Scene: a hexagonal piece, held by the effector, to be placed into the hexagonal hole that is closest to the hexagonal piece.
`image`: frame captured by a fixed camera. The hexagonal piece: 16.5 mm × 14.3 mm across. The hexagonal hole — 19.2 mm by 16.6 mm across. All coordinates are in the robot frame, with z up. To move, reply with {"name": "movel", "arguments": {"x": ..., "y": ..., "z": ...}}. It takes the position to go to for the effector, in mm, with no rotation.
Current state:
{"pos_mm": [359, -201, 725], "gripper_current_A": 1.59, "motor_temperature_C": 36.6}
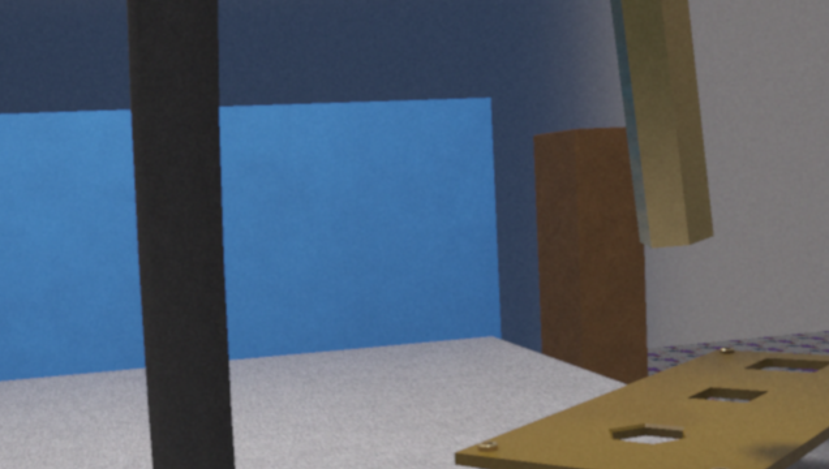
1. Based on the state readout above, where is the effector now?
[359, -201, 725]

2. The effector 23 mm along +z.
{"name": "movel", "arguments": {"x": 359, "y": -201, "z": 748}}
